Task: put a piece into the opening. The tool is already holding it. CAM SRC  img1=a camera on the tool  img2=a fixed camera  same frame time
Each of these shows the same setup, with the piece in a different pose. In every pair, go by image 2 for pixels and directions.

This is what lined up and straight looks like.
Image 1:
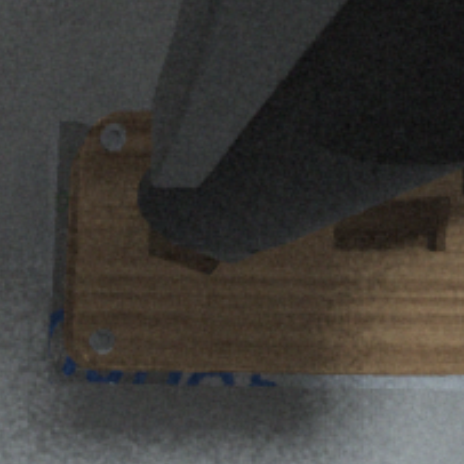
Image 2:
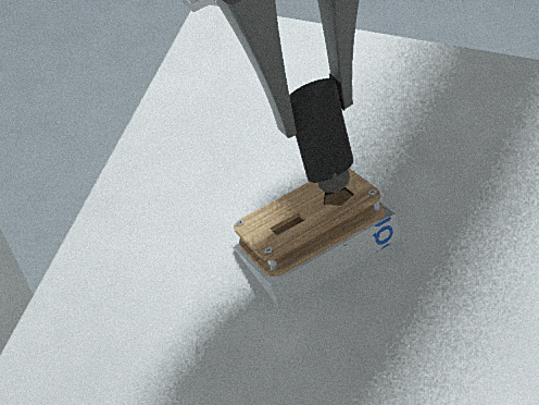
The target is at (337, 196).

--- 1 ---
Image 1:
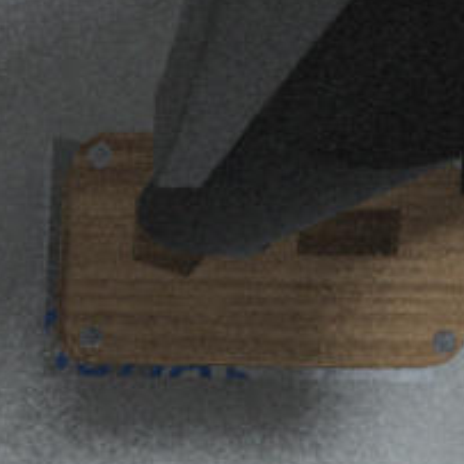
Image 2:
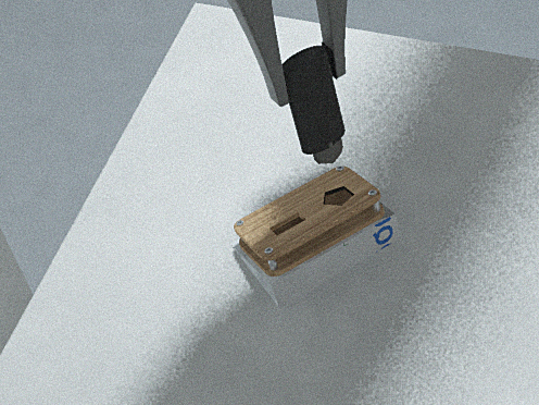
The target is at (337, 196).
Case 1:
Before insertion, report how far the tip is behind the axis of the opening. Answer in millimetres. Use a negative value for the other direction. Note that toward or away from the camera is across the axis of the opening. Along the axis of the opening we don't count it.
3
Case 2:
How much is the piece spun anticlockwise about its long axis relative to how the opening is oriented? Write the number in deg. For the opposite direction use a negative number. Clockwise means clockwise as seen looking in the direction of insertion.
12

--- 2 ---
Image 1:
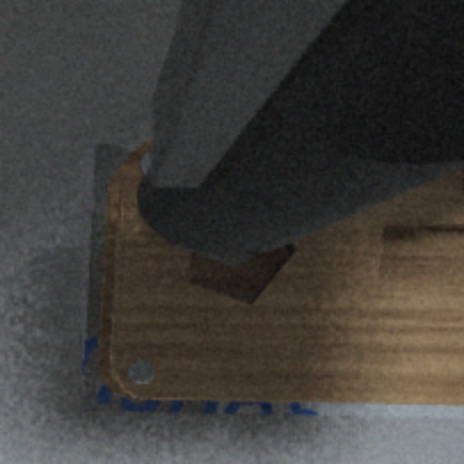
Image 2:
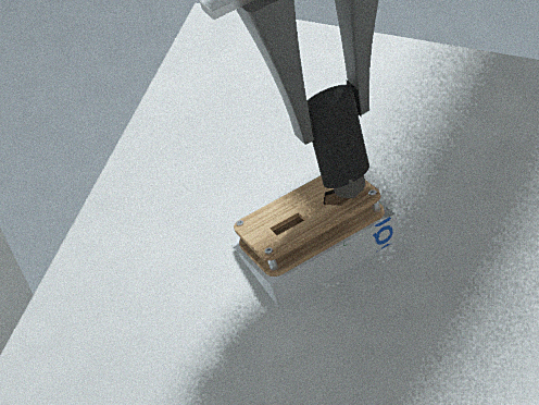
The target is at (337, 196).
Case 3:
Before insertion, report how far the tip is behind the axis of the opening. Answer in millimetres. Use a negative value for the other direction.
-2
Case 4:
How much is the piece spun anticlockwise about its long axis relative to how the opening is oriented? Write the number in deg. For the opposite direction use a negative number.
0

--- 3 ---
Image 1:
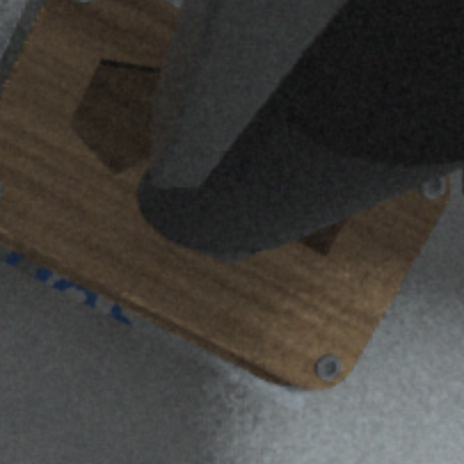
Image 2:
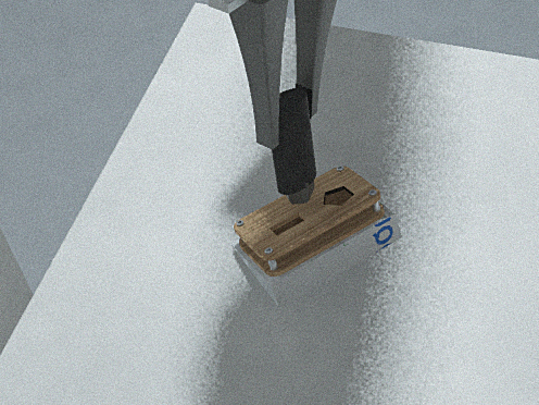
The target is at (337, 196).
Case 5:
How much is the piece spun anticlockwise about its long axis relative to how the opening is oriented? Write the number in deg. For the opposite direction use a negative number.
25

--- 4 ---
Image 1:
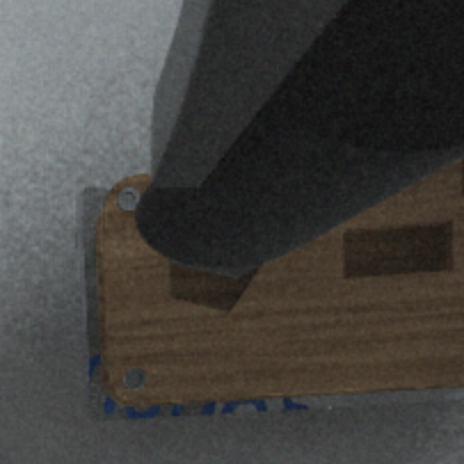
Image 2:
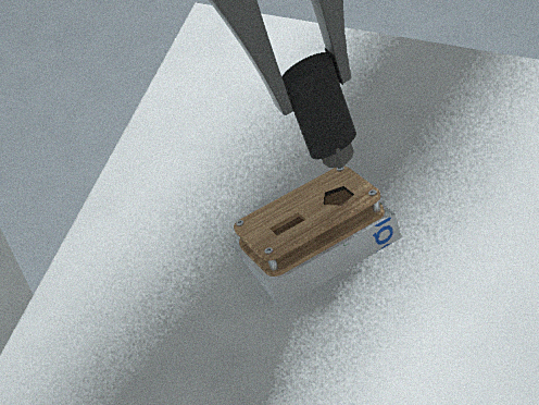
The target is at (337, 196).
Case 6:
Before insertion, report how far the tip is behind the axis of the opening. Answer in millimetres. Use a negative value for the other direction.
1
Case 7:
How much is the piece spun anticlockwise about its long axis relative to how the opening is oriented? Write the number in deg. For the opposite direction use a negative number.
1

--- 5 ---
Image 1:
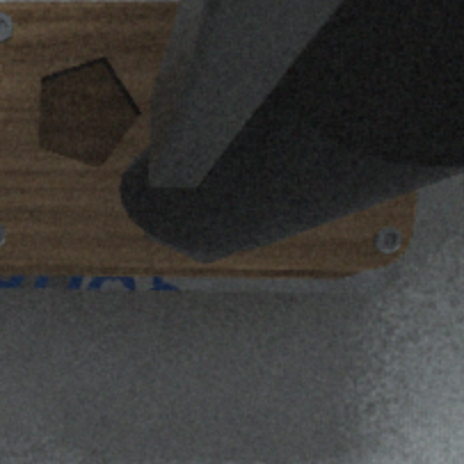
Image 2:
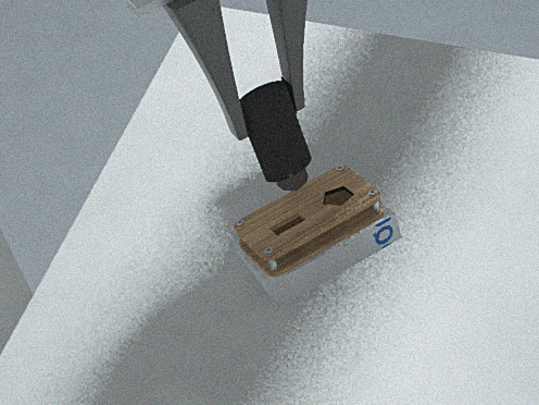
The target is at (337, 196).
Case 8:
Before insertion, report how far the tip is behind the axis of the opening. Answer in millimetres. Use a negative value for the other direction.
12
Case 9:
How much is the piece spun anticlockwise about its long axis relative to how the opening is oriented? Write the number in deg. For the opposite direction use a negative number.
-4
